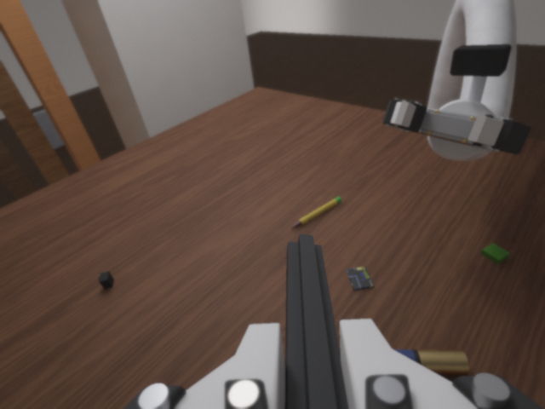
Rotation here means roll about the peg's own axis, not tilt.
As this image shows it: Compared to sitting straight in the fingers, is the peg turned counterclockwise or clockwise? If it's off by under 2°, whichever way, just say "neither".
Clockwise

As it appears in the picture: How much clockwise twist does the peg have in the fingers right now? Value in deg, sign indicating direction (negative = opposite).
12

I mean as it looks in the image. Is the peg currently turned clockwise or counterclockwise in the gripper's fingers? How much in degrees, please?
Clockwise, 12°

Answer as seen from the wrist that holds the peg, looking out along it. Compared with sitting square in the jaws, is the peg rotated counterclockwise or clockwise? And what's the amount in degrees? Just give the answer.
Clockwise, 12°
